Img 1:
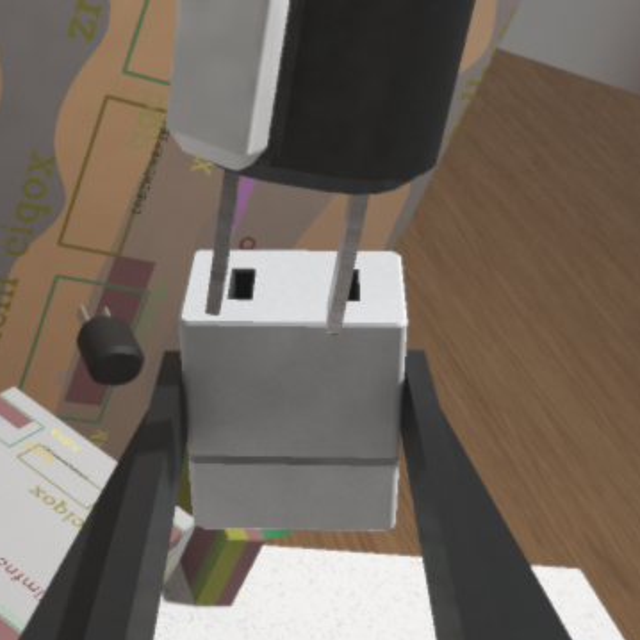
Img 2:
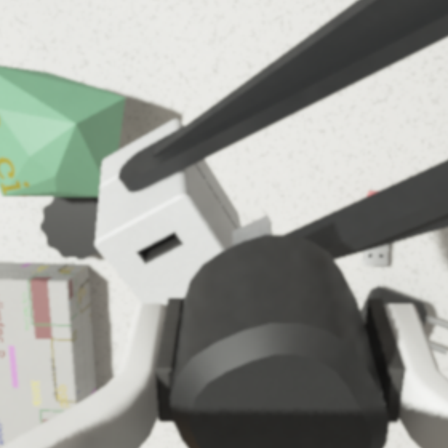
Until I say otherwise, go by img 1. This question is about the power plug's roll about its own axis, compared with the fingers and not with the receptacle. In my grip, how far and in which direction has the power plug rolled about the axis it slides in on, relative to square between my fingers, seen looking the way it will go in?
28° counterclockwise
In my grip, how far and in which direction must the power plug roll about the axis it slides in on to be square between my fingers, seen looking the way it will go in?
28° clockwise
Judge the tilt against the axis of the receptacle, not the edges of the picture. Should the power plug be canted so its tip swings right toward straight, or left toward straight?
Right
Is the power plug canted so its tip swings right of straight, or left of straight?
Left
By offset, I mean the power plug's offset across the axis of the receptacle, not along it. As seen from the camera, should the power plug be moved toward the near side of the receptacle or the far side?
far
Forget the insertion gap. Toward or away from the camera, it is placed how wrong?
Too much toward the camera
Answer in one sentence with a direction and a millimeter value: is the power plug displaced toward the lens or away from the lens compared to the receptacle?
It is displaced 16.3 mm toward the lens.
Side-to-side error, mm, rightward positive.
-2.3 mm
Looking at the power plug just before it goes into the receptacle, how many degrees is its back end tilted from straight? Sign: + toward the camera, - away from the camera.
-2°
